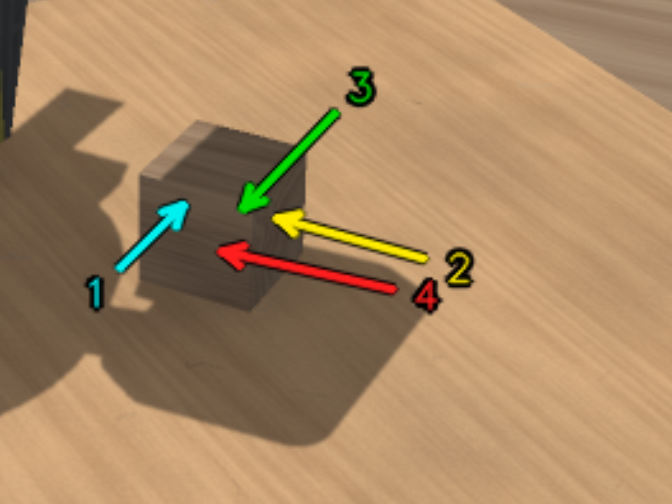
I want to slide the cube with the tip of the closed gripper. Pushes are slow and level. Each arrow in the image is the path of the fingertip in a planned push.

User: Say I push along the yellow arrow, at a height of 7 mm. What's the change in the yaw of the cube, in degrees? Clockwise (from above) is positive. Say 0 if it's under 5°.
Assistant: -16
